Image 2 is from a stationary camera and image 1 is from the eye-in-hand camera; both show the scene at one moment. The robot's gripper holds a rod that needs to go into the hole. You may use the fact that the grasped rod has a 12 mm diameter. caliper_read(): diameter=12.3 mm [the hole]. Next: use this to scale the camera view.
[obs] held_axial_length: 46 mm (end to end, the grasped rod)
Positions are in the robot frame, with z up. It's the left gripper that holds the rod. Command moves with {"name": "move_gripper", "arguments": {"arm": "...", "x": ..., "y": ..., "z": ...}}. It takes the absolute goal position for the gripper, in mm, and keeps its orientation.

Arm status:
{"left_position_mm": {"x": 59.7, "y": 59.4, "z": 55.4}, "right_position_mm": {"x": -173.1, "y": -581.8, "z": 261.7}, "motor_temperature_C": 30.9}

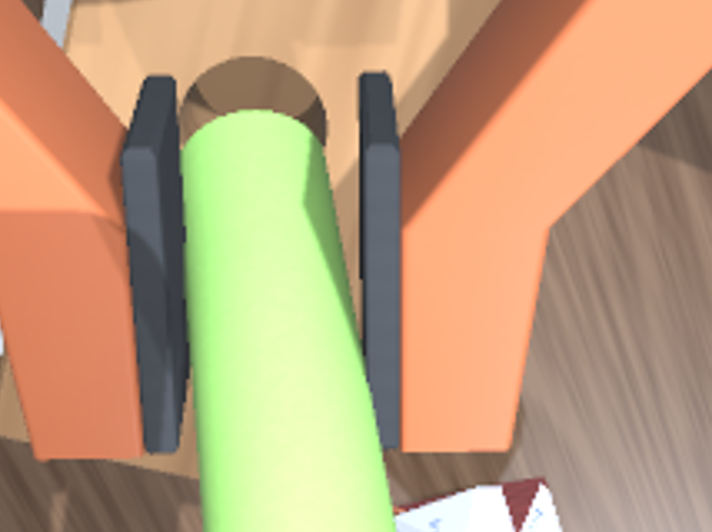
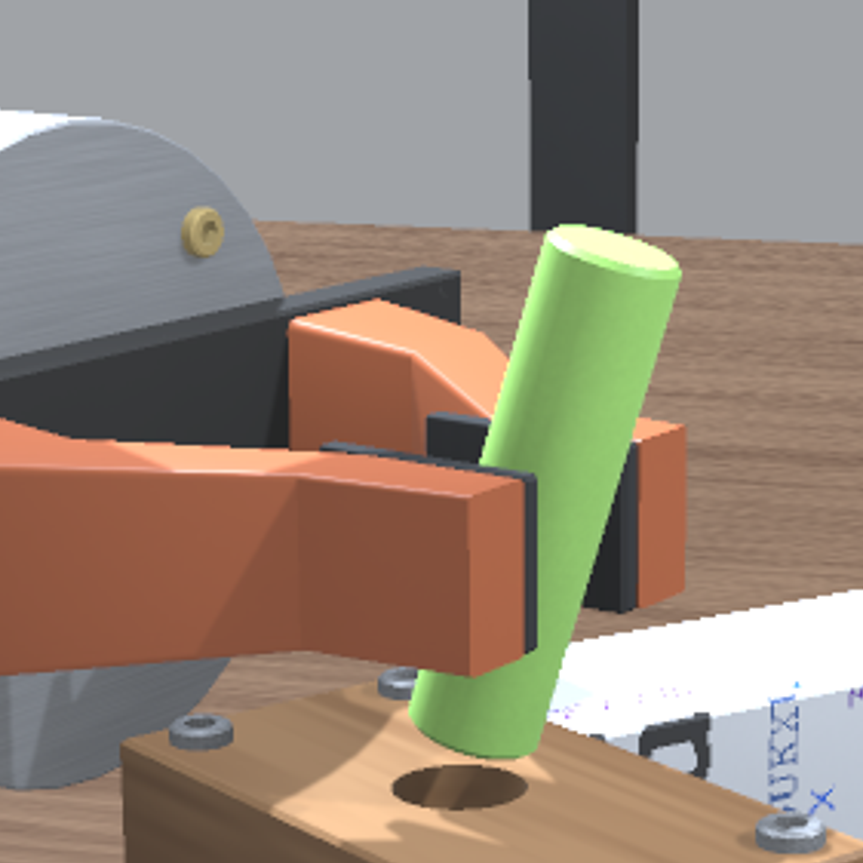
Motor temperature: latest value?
30.9 C
